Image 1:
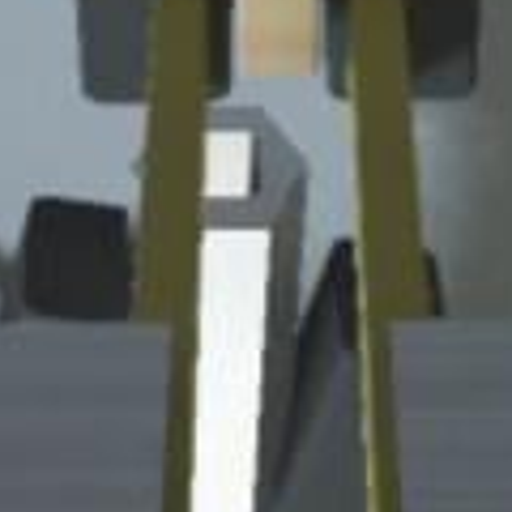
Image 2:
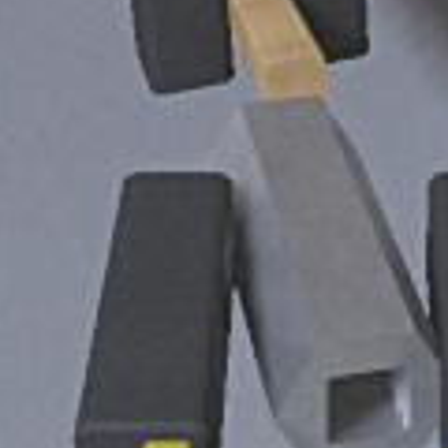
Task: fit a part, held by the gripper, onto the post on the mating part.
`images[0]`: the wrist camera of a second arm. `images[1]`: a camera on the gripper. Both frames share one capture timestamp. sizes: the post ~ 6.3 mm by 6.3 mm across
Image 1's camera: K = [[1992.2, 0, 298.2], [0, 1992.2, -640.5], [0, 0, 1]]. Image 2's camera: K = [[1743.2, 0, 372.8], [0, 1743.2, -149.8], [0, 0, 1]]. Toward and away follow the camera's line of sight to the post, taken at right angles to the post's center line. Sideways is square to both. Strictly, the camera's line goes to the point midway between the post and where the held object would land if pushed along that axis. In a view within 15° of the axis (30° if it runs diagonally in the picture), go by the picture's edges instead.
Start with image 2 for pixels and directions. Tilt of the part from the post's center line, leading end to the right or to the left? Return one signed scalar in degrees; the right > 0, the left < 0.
3

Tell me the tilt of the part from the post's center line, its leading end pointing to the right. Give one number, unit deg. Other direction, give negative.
3

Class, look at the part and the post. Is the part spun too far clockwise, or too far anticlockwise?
clockwise
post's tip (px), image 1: [278, 45]
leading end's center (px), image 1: [219, 163]
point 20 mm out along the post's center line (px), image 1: [279, 221]
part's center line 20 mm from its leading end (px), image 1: [211, 328]
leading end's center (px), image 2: [279, 156]
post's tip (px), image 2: [297, 86]
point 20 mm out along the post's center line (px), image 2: [348, 186]
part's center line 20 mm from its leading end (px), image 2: [321, 276]
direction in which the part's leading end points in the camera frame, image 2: [-0.24, -0.37, 0.90]
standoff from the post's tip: 12.9 mm
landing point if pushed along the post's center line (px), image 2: [250, 93]
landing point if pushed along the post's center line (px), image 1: [216, 47]
